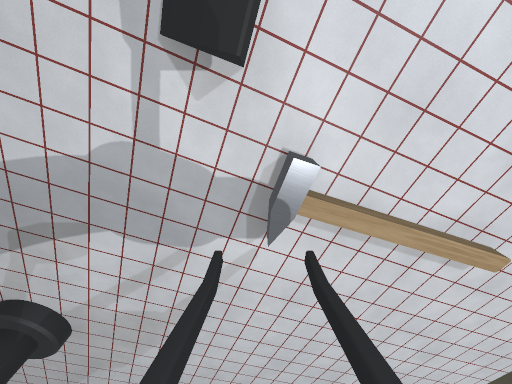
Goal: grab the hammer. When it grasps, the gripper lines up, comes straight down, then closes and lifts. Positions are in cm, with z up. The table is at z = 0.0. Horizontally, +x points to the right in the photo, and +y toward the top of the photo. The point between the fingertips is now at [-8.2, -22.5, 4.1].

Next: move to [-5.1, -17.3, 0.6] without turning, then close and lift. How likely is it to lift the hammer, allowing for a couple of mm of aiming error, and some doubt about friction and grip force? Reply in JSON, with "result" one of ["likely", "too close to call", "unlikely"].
{"result": "likely"}
